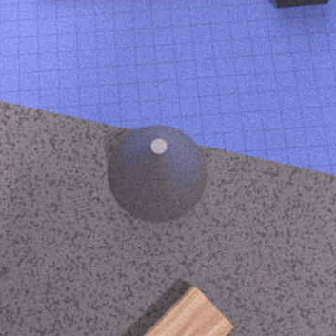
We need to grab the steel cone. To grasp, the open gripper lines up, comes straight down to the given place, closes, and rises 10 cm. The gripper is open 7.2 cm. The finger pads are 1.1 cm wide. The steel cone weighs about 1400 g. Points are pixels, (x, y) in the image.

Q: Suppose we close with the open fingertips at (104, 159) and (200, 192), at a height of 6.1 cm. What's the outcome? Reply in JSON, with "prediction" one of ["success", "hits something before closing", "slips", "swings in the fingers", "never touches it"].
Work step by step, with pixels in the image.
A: Way in: clear.
The fingers overlap it by 1.1 cm from their tips.
They meet a corner or a slope.
That's too steep for friction to hold.
Answer: {"prediction": "slips"}
